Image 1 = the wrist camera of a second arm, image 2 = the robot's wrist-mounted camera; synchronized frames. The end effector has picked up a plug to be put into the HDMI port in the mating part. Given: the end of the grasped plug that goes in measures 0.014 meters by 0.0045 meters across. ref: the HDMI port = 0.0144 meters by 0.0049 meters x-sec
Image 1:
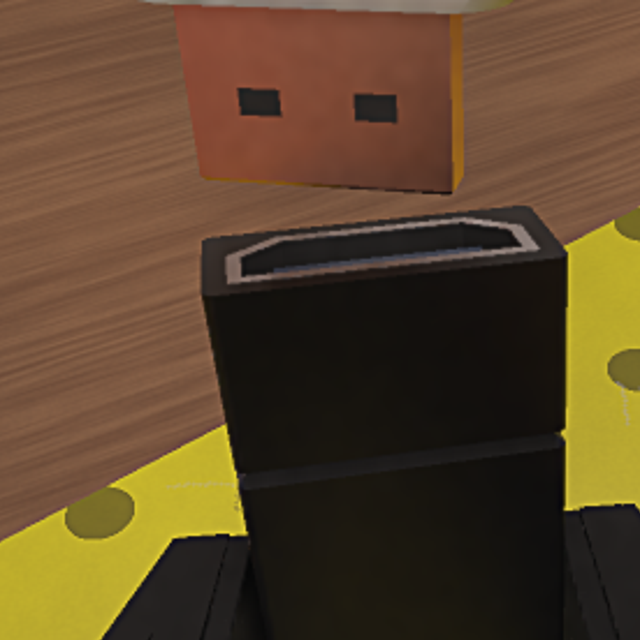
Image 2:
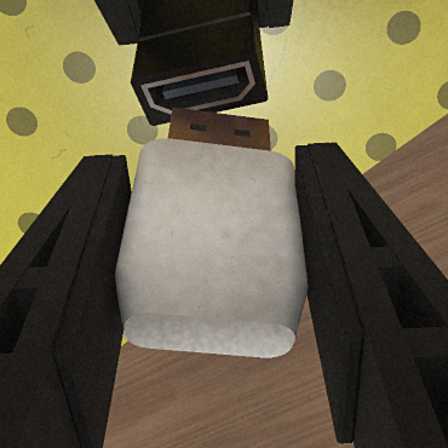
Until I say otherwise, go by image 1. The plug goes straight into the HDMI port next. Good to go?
No. Swing the plug's tail end 3° to the far side, pivoting on its leading end. Twist it 23° counterclockwise, as seen from its tail end. Shift the plug 1.8 mm right and 4.7 mm to the near side. Then guide it straight in.
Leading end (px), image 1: [337, 175]
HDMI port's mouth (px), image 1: [378, 246]
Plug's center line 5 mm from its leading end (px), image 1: [329, 78]
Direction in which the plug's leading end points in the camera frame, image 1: [0.01, 0.79, 0.61]
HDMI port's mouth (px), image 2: [200, 90]
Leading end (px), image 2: [218, 124]
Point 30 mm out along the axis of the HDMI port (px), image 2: [196, 258]
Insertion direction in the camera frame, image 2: [-0.04, -0.68, 0.73]
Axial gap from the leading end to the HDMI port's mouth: 2.6 mm
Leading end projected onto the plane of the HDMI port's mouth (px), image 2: [218, 113]
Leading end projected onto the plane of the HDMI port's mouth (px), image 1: [342, 221]
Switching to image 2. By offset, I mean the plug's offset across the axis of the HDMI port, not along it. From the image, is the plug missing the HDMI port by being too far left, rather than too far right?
No
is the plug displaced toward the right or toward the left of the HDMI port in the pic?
toward the right
